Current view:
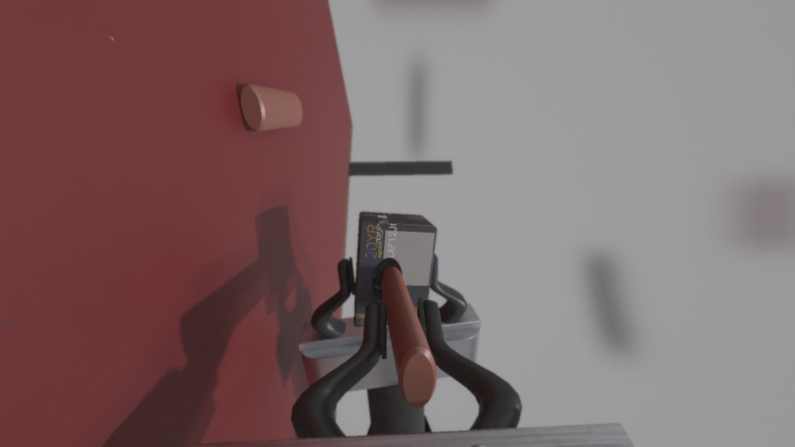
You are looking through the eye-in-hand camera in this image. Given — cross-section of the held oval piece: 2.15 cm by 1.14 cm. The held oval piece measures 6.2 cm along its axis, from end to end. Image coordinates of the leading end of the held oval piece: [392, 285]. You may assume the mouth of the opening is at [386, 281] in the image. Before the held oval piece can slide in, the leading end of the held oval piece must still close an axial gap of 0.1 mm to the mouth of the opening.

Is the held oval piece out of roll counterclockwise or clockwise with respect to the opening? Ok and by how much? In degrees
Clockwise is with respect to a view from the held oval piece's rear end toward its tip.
Counterclockwise, 8°
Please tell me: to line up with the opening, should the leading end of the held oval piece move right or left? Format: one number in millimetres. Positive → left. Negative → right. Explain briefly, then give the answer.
Tip at [392, 285], opening at [386, 281]
Gap along the axis ≈ 0.1 mm
Pushed straight in, it lands at [392, 285]
Its miss has a component of 4.4 px right
Scale that way ≈ 1.98 px/mm
Offset = 4.4 / 1.98 = 2.2 mm
Final answer: +2.2
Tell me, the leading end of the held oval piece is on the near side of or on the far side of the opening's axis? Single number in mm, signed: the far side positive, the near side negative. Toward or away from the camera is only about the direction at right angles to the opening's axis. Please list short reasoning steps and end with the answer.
Tip at [392, 285], opening at [386, 281]
Gap along the axis ≈ 0.1 mm
Pushed straight in, it lands at [392, 285]
Its miss has a component of 5.3 px to the far side
Scale that way ≈ 1.8 px/mm
Offset = 5.3 / 1.8 = 2.9 mm
Final answer: +2.9
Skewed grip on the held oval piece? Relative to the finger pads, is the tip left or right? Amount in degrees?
Left, 8°
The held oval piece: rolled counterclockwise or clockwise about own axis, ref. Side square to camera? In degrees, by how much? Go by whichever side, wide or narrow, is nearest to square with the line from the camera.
Clockwise, 11°
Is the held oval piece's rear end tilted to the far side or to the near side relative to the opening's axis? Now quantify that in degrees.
0°
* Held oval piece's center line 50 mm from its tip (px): [410, 352]
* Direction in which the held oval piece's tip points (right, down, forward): [-0.15, -0.24, 0.96]
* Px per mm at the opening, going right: 2.0
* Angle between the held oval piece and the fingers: 24°
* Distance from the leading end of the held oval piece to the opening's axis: 3.7 mm
